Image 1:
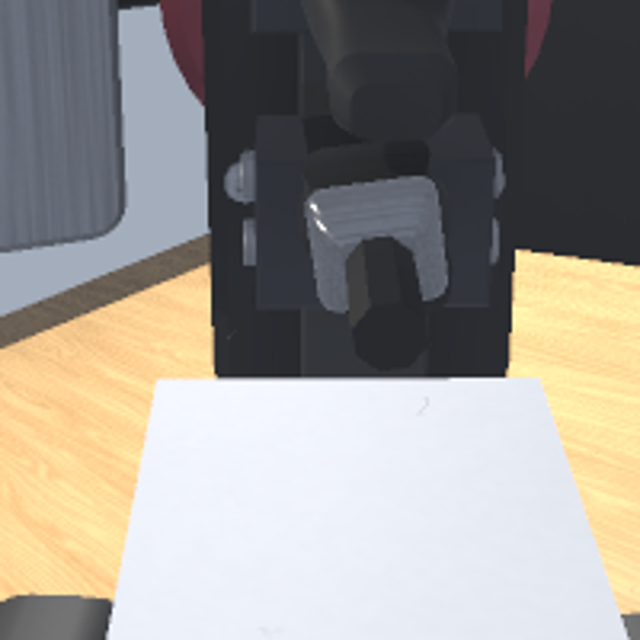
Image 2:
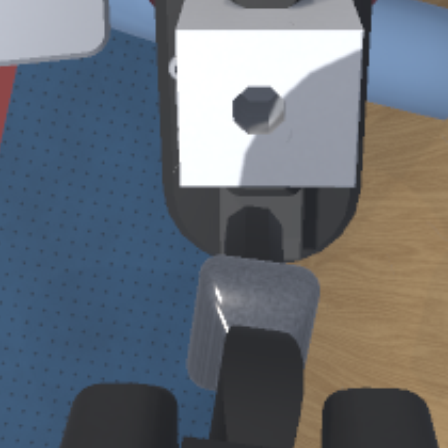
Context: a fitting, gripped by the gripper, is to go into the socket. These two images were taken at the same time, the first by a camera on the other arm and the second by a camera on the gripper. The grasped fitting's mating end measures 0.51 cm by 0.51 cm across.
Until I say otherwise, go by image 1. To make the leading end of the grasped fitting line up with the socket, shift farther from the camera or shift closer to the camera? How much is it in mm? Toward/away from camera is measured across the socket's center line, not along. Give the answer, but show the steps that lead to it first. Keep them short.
Image 1: tip at (390, 337), socket at (344, 534)
Image 2: tip at (253, 229), socket at (258, 110)
Let g be the gap along the axis, d the offset away from image 1's camera, and s the offset to the right in image 1
s ≈ 3.8 mm
In image 1 it looks 12.6 mm out along the axis: 0.56 g - 0.83 d + 0.04 s = 12.6
In image 2 it looks -0.5 mm across the axis (right is positive): 0.99 d - 0.11 s = -0.5
Solving: g = 22.1 mm, d = -0.1 mm
So: Farther, 0.1 mm
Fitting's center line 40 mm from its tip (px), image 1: (363, 146)
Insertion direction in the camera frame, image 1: [0.02, 0.37, -0.93]
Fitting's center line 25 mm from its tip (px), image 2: (251, 393)
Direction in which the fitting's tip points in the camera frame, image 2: [0.02, -0.40, 0.92]
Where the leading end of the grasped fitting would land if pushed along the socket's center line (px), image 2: (254, 141)
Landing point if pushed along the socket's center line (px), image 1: (416, 526)
